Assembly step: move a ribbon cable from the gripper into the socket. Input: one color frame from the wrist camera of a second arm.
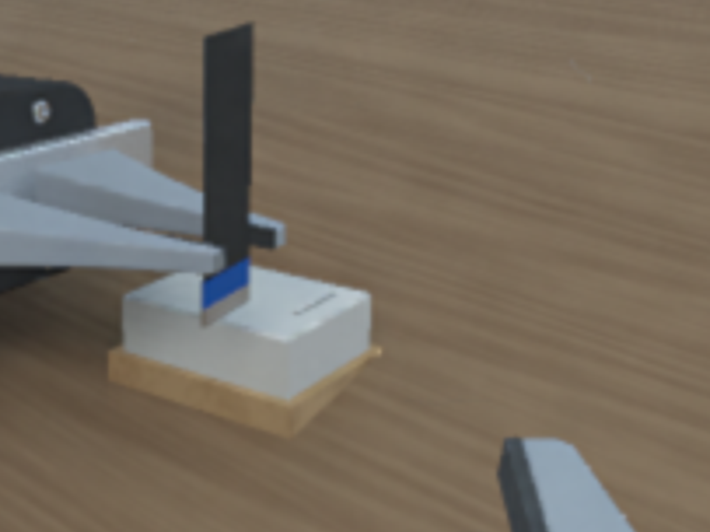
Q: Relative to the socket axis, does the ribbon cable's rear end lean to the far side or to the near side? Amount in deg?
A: 6 degrees to the near side
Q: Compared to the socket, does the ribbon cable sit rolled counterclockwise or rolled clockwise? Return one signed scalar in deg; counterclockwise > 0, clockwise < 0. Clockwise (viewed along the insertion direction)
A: 0
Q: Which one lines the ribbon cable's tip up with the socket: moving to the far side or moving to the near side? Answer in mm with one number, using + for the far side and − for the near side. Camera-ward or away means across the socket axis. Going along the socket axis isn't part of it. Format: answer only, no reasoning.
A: 22
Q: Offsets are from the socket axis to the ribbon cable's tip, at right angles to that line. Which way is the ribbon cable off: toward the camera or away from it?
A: Toward the camera, 22 mm.
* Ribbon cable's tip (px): [225, 313]
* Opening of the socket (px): [315, 303]
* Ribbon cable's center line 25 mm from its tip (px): [227, 198]
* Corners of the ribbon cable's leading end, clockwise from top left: [201, 326], [245, 300], [249, 301], [205, 328]
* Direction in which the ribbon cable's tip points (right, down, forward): [0.00, 0.93, 0.38]
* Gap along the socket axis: 6 mm
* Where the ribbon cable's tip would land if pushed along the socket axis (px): [225, 339]
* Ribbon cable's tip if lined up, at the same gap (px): [315, 279]
